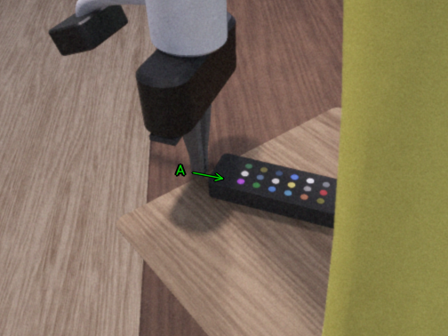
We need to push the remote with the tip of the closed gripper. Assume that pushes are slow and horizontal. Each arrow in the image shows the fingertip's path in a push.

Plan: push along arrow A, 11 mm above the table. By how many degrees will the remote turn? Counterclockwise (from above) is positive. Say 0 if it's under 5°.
0
